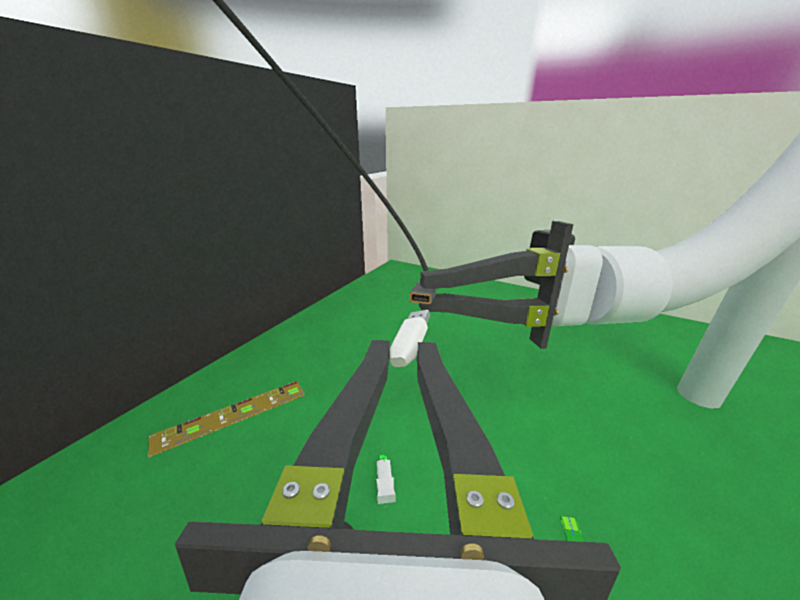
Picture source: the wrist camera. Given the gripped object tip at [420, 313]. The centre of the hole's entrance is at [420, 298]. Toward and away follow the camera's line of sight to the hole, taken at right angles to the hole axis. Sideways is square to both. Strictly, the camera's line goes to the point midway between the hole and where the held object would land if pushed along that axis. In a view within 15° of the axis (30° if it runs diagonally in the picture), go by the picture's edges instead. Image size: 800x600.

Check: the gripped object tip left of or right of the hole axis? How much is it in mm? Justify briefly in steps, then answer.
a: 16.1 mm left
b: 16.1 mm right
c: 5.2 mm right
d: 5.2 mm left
Tip at [420, 313], hole at [420, 298]
Gap along the axis ≈ 21.1 mm
Pushed straight in, it lands at [426, 302]
Its miss has a component of 7.6 px right
Scale that way ≈ 1.46 px/mm
Offset = 7.6 / 1.46 = 5.2 mm
Final answer: c
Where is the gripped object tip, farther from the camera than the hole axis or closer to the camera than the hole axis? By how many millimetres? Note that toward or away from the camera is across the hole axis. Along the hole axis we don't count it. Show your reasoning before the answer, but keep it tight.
Tip at [420, 313], hole at [420, 298]
Gap along the axis ≈ 21.1 mm
Pushed straight in, it lands at [426, 302]
Its miss has a component of 0.6 px farther from the camera
Scale that way ≈ 1.35 px/mm
Offset = 0.6 / 1.35 = 0.4 mm
Final answer: Farther, 0.4 mm
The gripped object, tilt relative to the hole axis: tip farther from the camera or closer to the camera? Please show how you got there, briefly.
Tip at [420, 313]
30 mm back along its center line: [407, 343]
If it were straight, that would be at [409, 334]
The difference has a component of 9.5 px farther from the camera
At about 1.59 px/mm, that's 9.5 / 1.59 = 6.0 mm
Its rear end leans asin(6.0 / 30) = 12° that way, so its tip points closer to the camera
Final answer: Closer
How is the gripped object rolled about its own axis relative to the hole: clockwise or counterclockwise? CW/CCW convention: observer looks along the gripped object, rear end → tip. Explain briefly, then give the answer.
Across its tip, its midline runs from [412, 315] to [429, 312]
Matched to the hole, that would run from [411, 312] to [430, 315]
So it's rolled about 21° counterclockwise
Final answer: Counterclockwise
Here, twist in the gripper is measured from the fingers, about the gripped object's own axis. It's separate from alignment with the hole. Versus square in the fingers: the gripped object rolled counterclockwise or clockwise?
Counterclockwise
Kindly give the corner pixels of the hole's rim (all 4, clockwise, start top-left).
[411, 293], [429, 295], [429, 302], [411, 300]
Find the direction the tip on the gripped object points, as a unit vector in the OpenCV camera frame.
[0.30, -0.51, 0.81]
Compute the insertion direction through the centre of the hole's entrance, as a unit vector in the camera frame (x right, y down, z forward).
[0.26, -0.33, 0.91]
